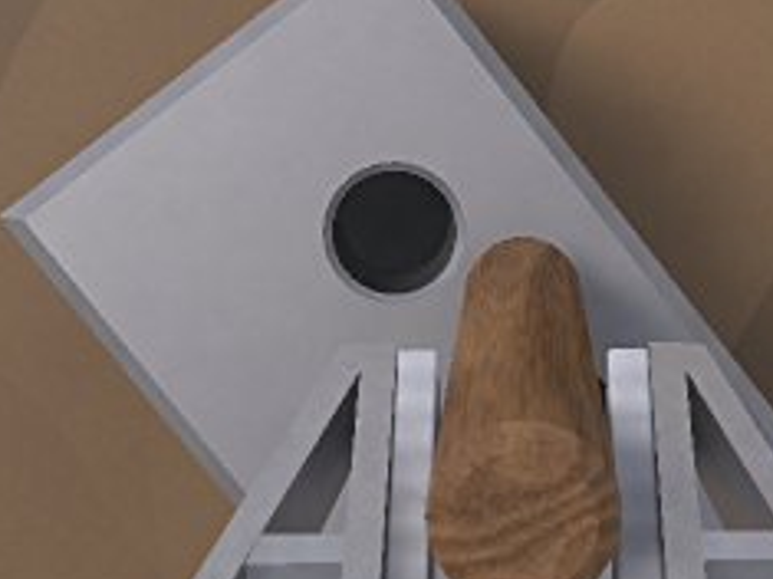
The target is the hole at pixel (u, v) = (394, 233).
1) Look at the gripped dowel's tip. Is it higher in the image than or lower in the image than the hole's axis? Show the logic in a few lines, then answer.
Tip at (523, 292), hole at (394, 233)
Gap along the axis ≈ 0.4 mm
Pushed straight in, it lands at (522, 292)
Its miss has a component of 59.6 px toward the bottom of the picture
Scale that way ≈ 13.98 px/mm
Offset = 59.6 / 13.98 = 4.3 mm
Answer: Lower
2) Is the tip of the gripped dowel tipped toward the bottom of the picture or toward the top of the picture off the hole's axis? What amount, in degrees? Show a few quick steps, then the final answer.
Tip at (523, 292)
50 mm back along its center line: (523, 445)
If it were straight, that would be at (579, 366)
The difference has a component of 78.4 px toward the bottom of the picture
At about 20.56 px/mm, that's 78.4 / 20.56 = 3.8 mm
Its back end leans asin(3.8 / 50) = 4° that way, so its tip points toward the top of the picture
Answer: Up, 4 deg
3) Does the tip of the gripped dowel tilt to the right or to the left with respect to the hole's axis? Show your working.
Tip at (523, 292)
50 mm back along its center line: (523, 445)
If it were straight, that would be at (579, 366)
The difference has a component of 55.5 px to the left
At about 20.65 px/mm, that's 55.5 / 20.65 = 2.7 mm
Its back end leans asin(2.7 / 50) = 3° that way, so its tip points to the right
Answer: Right
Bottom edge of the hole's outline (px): (395, 295)
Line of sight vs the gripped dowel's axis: 9 deg
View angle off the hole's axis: 3 deg
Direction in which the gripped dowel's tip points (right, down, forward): [-0.04, -0.15, 0.99]
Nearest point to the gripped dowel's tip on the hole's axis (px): (394, 233)
